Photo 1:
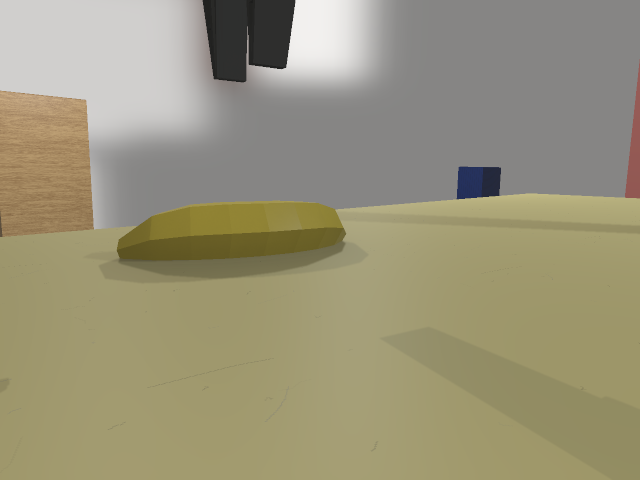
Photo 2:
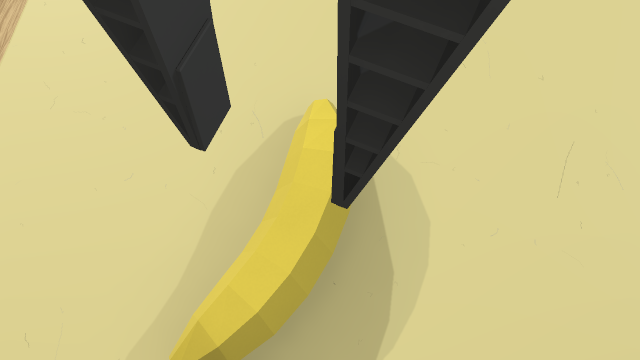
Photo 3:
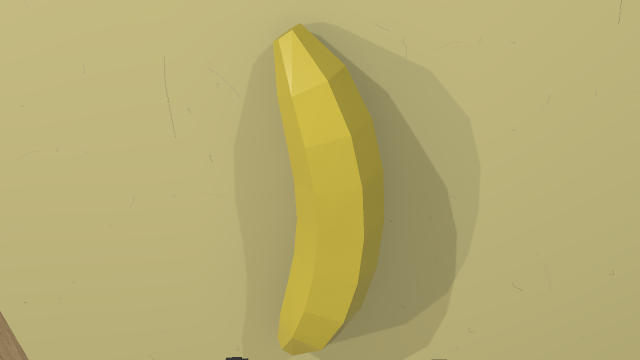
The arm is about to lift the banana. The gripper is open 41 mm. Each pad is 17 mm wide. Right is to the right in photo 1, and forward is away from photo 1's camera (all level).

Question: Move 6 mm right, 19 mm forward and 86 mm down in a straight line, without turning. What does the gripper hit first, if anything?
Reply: The banana
